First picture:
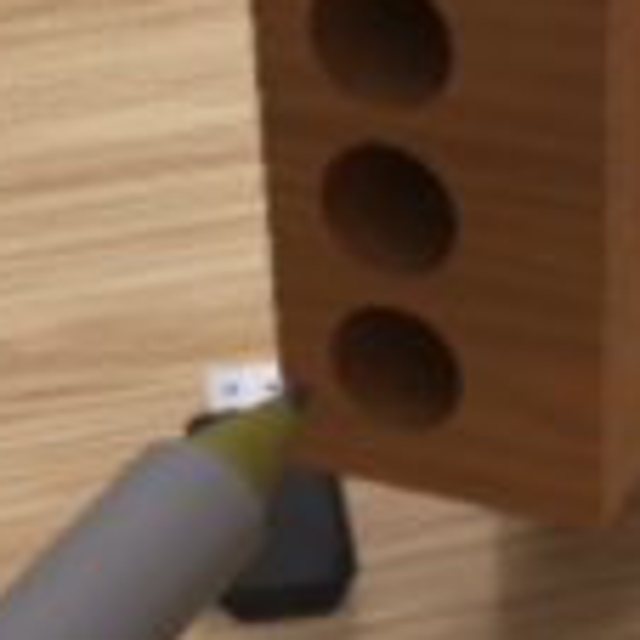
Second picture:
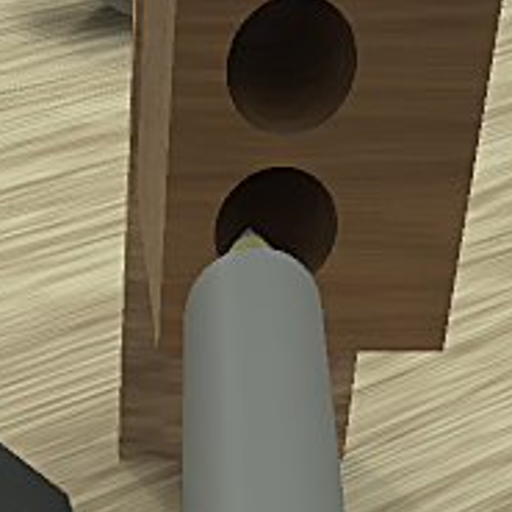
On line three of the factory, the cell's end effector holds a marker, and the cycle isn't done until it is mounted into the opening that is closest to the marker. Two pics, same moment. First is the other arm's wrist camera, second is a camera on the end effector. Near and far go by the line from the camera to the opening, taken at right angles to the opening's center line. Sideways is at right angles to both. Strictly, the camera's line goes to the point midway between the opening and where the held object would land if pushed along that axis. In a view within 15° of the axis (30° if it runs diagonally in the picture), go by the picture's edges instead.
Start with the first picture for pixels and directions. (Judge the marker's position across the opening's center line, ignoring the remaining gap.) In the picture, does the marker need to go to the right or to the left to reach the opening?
It needs to go to the right.
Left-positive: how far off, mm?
5.5 mm
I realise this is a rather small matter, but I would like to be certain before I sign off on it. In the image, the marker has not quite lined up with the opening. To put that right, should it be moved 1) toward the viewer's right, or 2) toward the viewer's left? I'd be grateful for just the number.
1
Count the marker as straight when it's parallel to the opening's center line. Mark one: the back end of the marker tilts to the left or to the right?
left
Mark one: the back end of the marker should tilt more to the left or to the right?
right
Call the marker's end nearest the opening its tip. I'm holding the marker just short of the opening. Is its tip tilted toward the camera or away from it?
Toward the camera.
